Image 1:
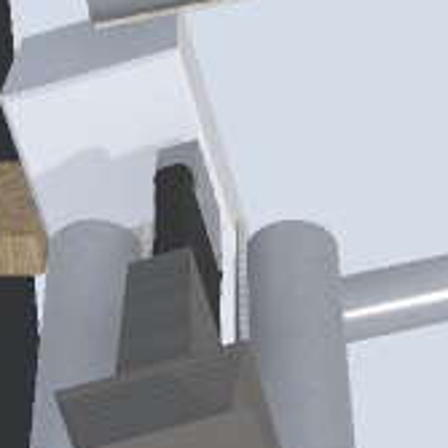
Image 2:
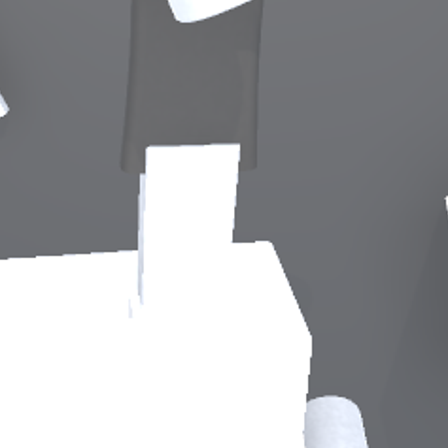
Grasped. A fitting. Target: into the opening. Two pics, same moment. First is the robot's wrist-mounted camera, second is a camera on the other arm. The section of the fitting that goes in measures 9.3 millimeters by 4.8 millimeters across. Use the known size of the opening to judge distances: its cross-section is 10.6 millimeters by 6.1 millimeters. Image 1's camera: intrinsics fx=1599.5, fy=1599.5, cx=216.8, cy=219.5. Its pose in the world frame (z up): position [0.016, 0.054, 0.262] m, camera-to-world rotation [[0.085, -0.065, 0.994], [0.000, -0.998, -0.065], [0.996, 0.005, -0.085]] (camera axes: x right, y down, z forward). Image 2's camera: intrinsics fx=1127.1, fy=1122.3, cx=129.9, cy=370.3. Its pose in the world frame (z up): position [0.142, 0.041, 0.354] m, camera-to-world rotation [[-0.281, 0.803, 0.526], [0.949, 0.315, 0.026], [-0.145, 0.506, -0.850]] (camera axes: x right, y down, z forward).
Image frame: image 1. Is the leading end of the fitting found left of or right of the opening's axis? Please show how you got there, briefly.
Tip at (188, 180), opening at (165, 261)
Gap along the axis ≈ 3.8 mm
Pushed straight in, it lands at (188, 170)
Its miss has a component of 22.8 px right
Scale that way ≈ 8.38 px/mm
Offset = 22.8 / 8.38 = 2.7 mm
Answer: Right

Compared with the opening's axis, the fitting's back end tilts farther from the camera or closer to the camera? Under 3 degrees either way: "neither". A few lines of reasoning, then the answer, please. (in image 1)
Tip at (188, 180)
50 mm back along its center line: (186, 348)
If it were straight, that would be at (192, 364)
The difference has a component of 16.1 px closer to the camera
At about 10.53 px/mm, that's 16.1 / 10.53 = 1.5 mm
Its back end leans asin(1.5 / 50) = 2° that way, so its tip points farther from the camera
Answer: neither

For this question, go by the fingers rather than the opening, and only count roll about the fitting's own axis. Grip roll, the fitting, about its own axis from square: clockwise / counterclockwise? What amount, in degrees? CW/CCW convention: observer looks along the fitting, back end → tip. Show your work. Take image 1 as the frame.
Across its tip, its midline runs from (169, 186) to (207, 175)
Square in the fingers, that would run from (169, 180) to (208, 180)
So it's rolled about 17° counterclockwise
Answer: 17 degrees counterclockwise

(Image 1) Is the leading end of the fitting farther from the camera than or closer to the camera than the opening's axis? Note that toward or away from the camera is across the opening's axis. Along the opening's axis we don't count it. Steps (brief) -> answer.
Image 1: tip at (188, 180), opening at (165, 261)
Image 2: tip at (180, 301), opening at (85, 307)
Let g be the gap along the axis, d the offset away from image 1's camera, and s the offset to the right in image 1
s ≈ 2.7 mm
In image 1 it looks -9.4 mm out along the axis: 0.37 g + 0.93 d - 0.02 s = -9.4
In image 2 it looks 0.2 mm out along the axis: 0.83 g + 0.13 d - 0.54 s = 0.2
Solving: g = 3.8 mm, d = -11.6 mm
Answer: Closer
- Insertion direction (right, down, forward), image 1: [-0.02, -0.34, 0.94]
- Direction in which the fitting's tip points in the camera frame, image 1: [-0.01, -0.31, 0.95]
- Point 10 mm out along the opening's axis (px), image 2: (82, 232)
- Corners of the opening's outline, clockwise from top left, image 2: (39, 296), (128, 290), (134, 318), (41, 325)
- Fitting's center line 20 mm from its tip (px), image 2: (189, 135)
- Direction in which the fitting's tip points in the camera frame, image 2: [-0.02, 0.80, 0.59]
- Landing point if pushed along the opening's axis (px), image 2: (180, 329)

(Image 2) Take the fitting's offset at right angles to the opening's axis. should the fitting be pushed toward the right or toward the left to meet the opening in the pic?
toward the left

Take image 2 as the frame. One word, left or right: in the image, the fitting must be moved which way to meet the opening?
left

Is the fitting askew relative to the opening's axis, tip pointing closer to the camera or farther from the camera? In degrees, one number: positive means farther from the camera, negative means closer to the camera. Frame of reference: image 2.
0
